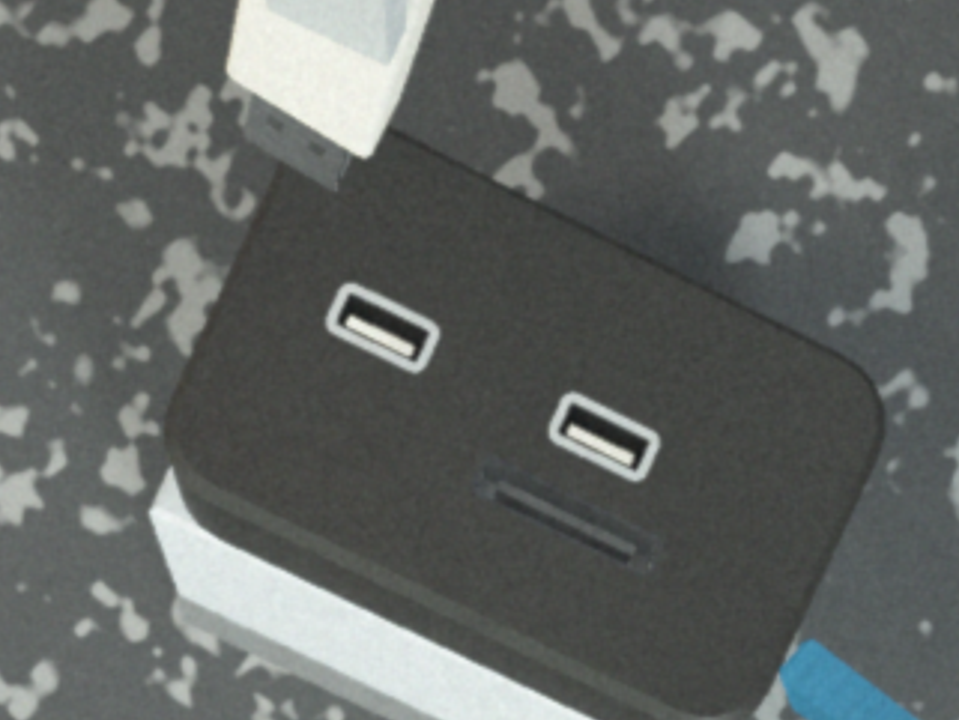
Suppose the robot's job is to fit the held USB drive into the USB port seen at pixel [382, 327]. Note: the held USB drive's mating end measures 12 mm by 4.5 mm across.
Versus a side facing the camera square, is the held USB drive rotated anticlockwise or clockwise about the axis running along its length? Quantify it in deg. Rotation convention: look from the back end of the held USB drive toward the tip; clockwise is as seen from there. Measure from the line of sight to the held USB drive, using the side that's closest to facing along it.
10.7° clockwise
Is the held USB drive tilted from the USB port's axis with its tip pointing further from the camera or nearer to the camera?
nearer
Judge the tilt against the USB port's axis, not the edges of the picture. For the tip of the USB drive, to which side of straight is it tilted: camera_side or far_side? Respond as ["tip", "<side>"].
["tip", "camera_side"]
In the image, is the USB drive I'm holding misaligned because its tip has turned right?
No
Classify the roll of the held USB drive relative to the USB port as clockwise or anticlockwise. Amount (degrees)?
0.5° clockwise
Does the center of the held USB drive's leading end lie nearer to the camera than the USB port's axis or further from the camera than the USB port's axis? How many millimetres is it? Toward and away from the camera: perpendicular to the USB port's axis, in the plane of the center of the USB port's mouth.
5.9 mm further
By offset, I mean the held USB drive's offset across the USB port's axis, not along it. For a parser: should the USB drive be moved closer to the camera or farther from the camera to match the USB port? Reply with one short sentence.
It should be moved closer to the camera.
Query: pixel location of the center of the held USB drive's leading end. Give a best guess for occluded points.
(296, 149)
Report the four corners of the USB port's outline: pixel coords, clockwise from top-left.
(349, 290), (431, 331), (416, 364), (333, 323)
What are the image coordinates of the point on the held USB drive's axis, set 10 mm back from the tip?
(310, 96)
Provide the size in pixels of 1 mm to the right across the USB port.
7.3
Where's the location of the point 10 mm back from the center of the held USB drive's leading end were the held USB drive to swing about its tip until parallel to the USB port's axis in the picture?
(293, 101)
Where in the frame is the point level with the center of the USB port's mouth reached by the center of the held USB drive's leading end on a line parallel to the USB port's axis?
(303, 282)
